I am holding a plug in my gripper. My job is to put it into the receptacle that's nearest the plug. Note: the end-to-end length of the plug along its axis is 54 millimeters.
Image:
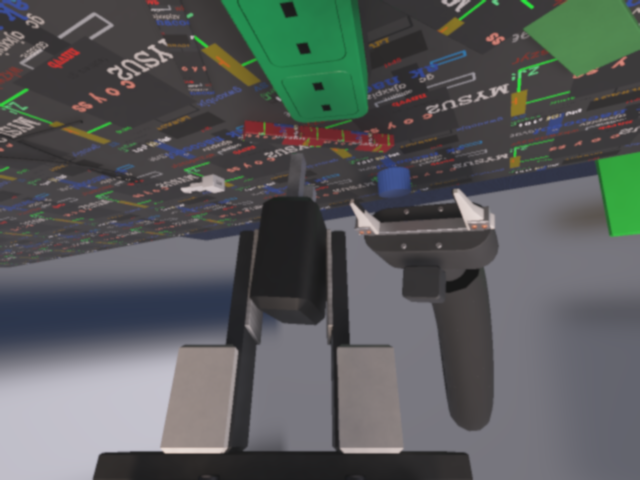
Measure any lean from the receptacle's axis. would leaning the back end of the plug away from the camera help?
yes
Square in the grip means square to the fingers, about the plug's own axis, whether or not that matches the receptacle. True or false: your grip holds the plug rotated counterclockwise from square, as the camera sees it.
True
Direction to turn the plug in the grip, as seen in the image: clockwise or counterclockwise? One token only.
clockwise
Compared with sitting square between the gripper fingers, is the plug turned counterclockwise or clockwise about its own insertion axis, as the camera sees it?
Counterclockwise
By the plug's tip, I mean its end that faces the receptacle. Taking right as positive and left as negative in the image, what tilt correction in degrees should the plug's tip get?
-4°
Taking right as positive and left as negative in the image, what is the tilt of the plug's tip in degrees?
4°
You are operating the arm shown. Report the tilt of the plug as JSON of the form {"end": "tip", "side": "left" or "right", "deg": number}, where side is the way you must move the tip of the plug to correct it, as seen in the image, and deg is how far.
{"end": "tip", "side": "left", "deg": 4}
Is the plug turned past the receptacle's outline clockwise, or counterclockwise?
clockwise
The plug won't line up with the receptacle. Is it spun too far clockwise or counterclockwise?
It's spun 3° too far clockwise.
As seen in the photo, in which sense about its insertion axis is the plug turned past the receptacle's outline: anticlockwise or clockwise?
clockwise
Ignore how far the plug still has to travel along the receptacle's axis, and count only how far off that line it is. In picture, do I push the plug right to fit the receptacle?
No
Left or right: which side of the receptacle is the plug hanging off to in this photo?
right
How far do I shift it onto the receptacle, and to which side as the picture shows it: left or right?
4.3 mm to the left
